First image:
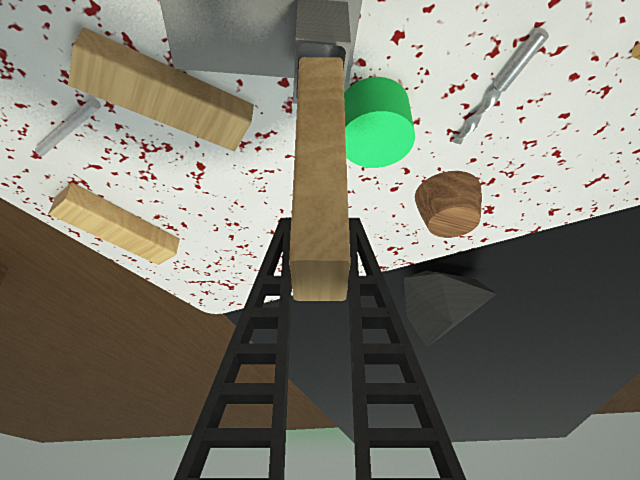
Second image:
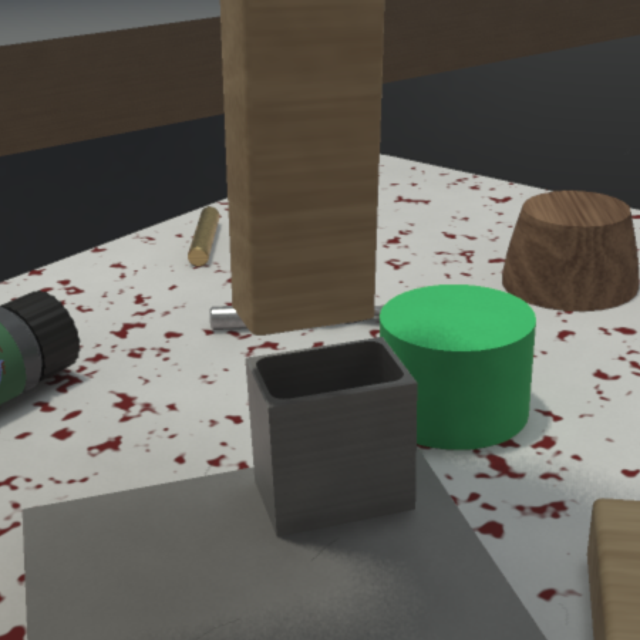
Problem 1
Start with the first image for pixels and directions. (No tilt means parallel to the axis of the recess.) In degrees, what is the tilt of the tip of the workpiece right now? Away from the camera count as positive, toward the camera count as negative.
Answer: -2°
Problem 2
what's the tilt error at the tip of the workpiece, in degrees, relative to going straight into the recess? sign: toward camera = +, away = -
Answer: +2°
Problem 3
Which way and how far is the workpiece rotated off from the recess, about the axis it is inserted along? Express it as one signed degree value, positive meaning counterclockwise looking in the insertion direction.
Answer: +5°
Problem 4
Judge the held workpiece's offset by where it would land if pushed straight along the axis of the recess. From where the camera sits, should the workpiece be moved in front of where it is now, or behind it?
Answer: behind
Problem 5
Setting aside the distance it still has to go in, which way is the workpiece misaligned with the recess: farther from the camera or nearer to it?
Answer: Nearer
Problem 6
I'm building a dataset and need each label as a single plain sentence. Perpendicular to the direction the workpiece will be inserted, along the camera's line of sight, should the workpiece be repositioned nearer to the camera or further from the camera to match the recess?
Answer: It should be repositioned further from the camera.
